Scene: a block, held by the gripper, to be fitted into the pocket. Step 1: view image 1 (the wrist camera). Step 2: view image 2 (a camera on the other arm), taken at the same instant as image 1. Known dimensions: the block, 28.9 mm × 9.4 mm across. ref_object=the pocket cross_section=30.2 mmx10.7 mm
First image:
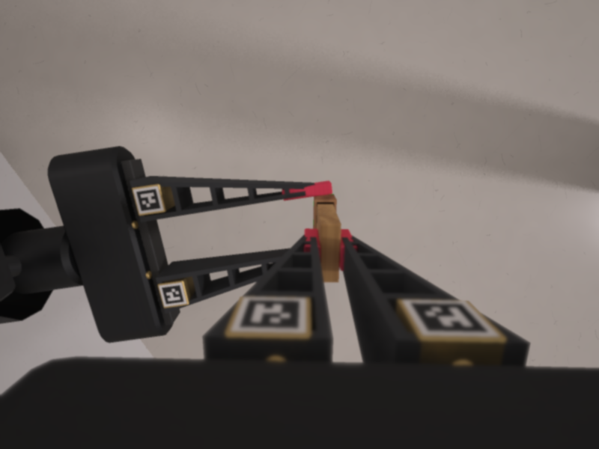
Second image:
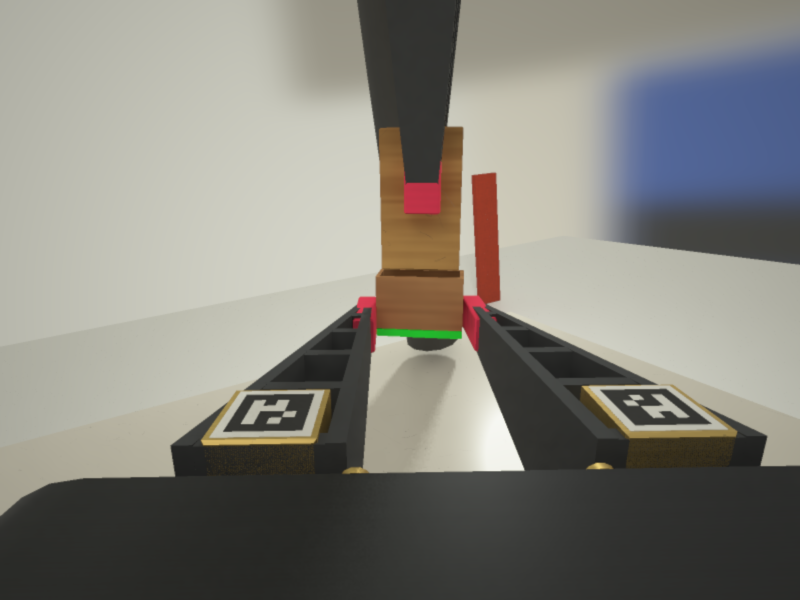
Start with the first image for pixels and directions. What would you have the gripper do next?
It's lined up and straight, so slide it straight in.
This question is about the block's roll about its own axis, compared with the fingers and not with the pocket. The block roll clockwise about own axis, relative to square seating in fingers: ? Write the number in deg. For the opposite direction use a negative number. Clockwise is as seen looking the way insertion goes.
0
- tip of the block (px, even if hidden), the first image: [324, 227]
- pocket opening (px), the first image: [324, 226]
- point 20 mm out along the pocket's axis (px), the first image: [326, 235]
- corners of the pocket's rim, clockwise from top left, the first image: [316, 201], [334, 202], [332, 249], [315, 249]
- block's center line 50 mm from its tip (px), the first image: [330, 254]
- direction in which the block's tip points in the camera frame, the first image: [0.02, -0.25, 0.97]
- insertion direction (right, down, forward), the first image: [0.02, -0.25, 0.97]
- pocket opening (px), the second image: [420, 273]
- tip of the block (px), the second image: [421, 267]
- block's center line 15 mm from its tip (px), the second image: [421, 228]
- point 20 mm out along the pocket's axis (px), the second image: [420, 221]
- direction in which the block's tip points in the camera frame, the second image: [0.01, 0.95, 0.30]
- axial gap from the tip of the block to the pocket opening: 2 mm
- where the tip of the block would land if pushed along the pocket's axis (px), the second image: [421, 273]
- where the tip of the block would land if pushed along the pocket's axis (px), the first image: [324, 226]
